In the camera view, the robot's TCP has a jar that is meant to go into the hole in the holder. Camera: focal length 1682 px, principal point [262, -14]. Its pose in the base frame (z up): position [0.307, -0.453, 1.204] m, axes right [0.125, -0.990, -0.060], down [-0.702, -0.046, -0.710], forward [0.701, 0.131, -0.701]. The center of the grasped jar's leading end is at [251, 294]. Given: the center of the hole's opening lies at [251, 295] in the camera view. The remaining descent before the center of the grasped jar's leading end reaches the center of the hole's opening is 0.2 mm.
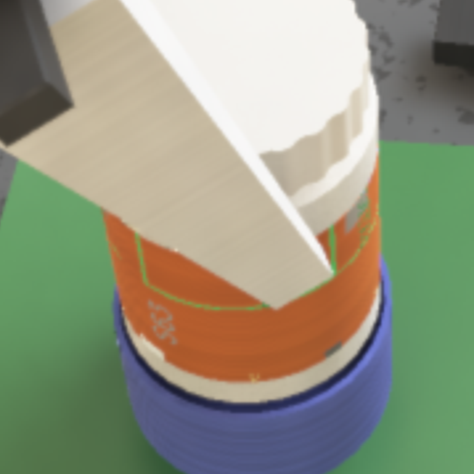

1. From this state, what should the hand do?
It's lined up and straight, so guide it straight in.
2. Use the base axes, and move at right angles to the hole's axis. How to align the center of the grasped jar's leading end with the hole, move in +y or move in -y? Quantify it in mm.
0 mm
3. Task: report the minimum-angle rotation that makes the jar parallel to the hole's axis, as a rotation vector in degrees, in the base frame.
[0, 0, 0]
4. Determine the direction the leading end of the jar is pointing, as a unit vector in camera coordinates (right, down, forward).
[0.06, 0.71, 0.70]
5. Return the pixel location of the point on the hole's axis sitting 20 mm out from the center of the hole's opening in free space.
[244, 232]
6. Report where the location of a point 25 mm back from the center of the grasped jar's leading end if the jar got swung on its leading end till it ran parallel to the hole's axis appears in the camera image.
[243, 215]
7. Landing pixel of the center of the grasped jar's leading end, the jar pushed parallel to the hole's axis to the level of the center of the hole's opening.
[251, 295]
